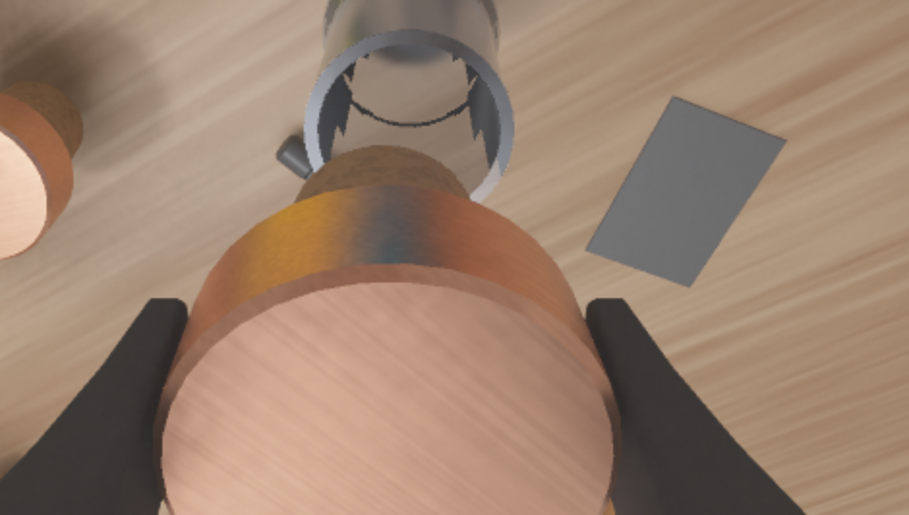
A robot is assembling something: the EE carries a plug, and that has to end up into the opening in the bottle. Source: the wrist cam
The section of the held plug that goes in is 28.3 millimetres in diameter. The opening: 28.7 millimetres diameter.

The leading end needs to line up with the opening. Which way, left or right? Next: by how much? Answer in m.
0.0030 m right

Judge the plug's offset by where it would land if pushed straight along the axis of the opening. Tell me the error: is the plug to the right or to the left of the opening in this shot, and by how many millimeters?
To the left, 3.0 millimeters

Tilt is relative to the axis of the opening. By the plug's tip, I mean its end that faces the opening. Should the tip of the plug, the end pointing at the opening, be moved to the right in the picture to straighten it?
Yes

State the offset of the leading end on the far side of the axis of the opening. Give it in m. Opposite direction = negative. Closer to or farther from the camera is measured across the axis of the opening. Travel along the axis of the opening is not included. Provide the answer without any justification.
0.0031

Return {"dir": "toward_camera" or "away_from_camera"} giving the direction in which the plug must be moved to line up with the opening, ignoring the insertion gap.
{"dir": "toward_camera"}

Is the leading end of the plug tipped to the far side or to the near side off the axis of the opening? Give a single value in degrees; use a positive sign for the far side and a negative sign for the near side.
1

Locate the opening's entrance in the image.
[408, 135]

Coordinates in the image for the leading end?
[383, 233]

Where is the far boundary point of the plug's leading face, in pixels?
[379, 312]

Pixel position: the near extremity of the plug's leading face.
[386, 145]

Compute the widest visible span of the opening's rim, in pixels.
183

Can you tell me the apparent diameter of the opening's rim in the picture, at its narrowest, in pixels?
172

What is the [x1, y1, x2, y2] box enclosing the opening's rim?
[317, 44, 500, 216]

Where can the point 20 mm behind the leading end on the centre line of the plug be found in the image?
[384, 315]

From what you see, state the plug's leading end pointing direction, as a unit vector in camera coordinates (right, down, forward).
[-0.01, -0.49, 0.87]

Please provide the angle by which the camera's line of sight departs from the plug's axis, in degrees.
27

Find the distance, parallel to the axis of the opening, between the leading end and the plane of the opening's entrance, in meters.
0.0272 m

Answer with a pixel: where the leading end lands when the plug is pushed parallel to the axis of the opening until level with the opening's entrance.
[388, 152]

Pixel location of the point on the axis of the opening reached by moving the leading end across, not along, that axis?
[407, 213]
